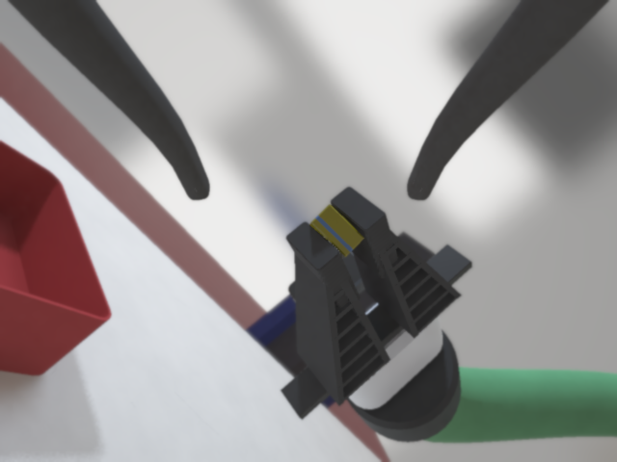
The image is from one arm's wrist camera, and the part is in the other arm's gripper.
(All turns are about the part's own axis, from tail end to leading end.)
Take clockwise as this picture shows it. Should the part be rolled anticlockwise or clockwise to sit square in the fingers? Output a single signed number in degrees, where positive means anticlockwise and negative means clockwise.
-6.0
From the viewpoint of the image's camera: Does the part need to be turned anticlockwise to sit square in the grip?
No
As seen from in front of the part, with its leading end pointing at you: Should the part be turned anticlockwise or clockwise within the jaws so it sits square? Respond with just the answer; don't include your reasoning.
Clockwise
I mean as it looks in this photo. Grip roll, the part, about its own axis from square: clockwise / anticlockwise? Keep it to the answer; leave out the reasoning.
Anticlockwise
